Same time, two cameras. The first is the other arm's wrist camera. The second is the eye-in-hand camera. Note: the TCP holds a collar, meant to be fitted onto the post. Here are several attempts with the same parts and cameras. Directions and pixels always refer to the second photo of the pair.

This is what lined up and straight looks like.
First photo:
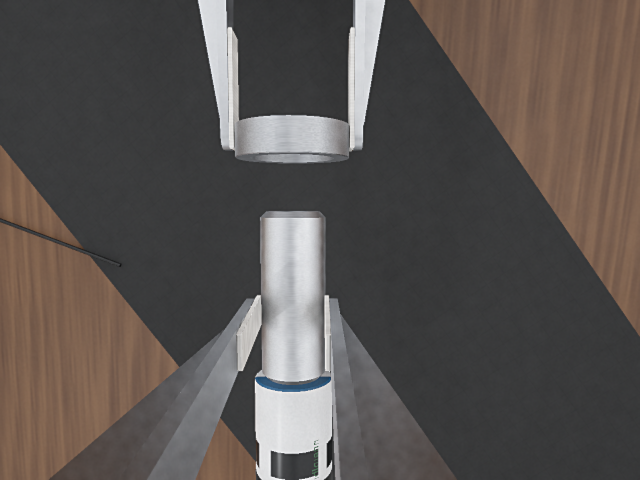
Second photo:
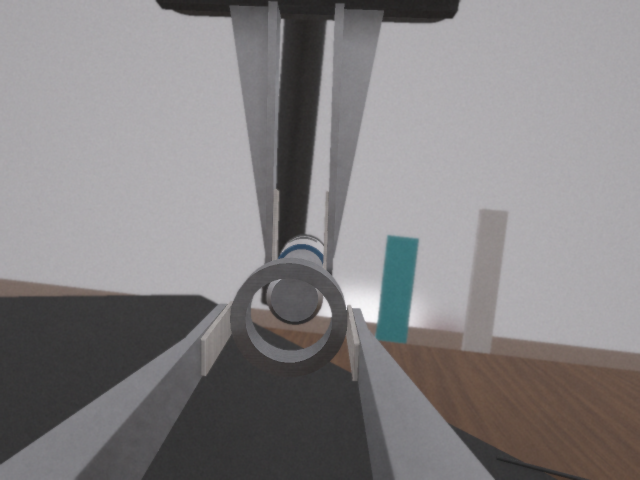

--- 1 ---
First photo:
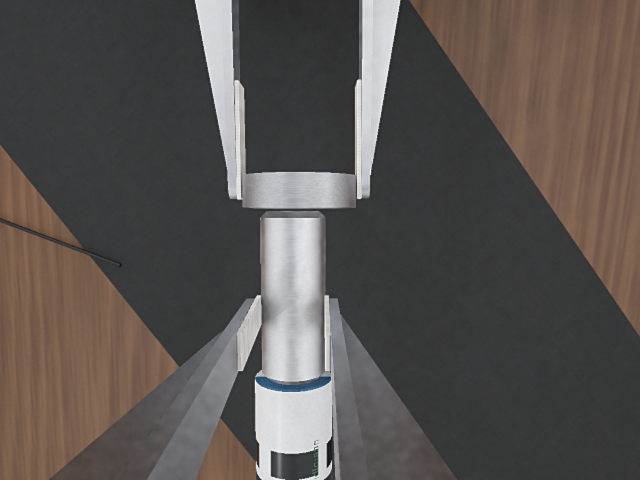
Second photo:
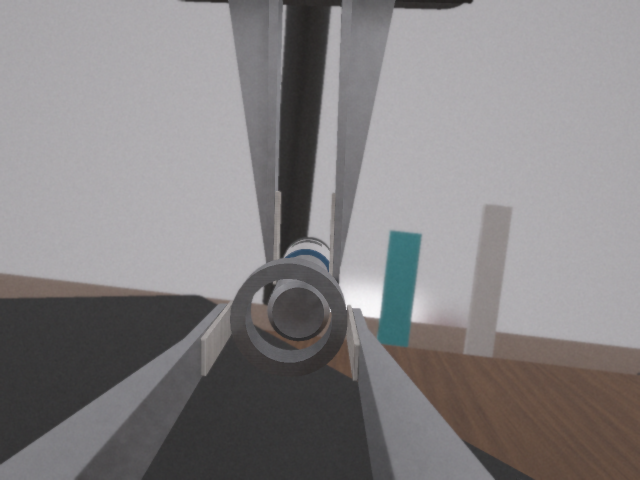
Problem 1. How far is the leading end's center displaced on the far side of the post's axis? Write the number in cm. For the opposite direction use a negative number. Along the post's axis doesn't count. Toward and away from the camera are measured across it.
0.0
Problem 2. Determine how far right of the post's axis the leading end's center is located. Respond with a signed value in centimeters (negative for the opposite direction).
-0.2

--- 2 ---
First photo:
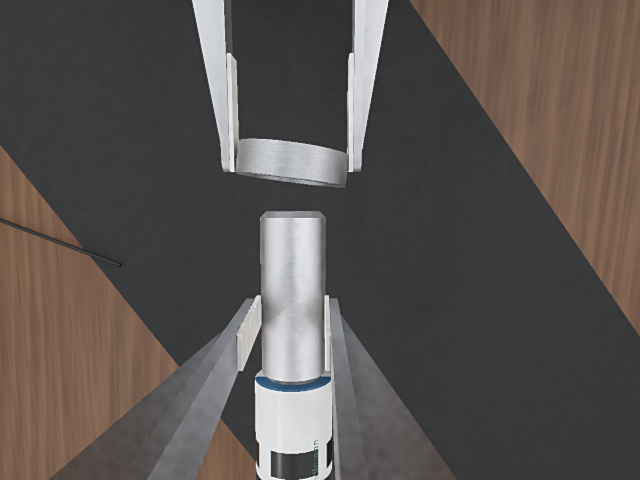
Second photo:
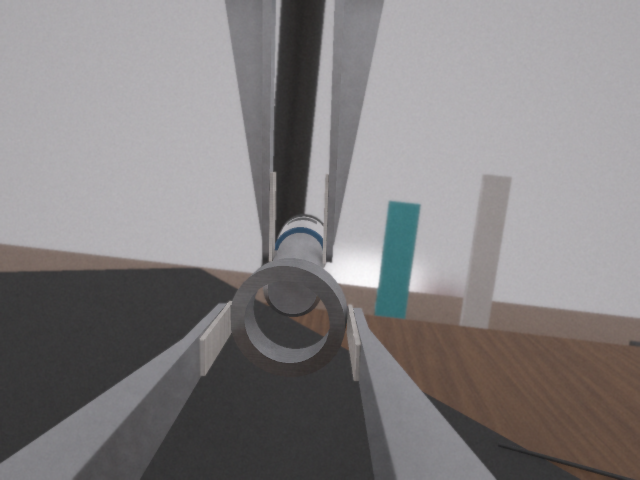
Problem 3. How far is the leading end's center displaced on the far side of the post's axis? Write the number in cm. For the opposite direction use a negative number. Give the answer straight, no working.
0.4
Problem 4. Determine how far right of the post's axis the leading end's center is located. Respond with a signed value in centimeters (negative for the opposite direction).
0.2
